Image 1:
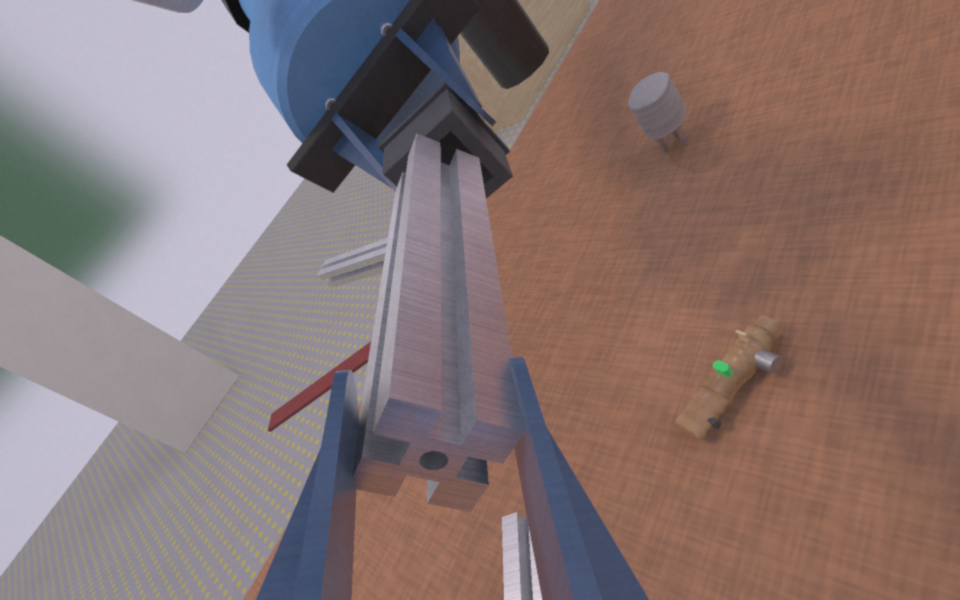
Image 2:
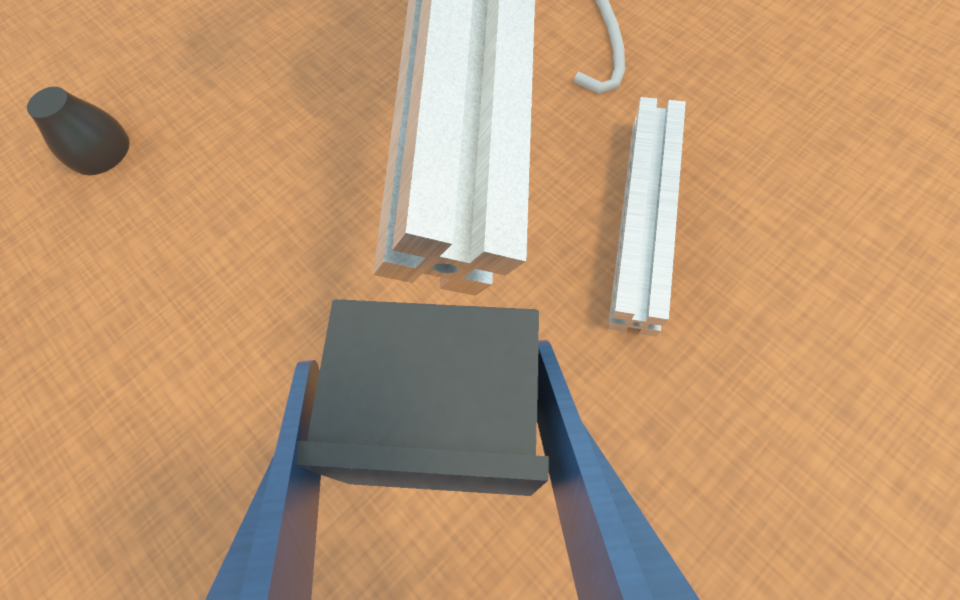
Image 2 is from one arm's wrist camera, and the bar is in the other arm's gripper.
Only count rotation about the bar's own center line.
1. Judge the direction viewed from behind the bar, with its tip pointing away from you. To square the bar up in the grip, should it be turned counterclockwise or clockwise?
counterclockwise
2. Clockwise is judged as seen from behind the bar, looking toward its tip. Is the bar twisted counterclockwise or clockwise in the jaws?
clockwise
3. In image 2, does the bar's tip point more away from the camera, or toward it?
toward
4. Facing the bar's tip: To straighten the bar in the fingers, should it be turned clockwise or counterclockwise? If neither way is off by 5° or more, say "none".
clockwise
